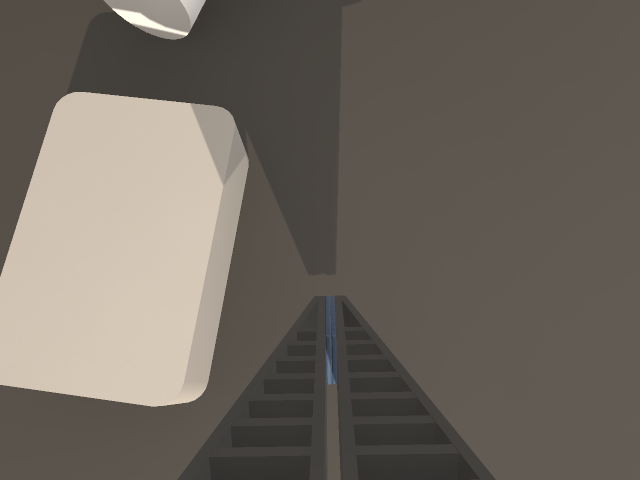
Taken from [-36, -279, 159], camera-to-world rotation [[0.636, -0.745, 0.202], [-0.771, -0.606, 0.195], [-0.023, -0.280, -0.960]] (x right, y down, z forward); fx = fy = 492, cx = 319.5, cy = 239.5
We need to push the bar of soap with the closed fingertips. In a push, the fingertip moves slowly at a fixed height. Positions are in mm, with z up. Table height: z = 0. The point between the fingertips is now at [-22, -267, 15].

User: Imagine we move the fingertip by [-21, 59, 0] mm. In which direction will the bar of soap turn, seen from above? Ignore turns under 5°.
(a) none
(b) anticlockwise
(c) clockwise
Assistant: a

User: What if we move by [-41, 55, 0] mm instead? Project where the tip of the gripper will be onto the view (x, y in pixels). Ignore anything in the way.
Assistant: [99, 304]
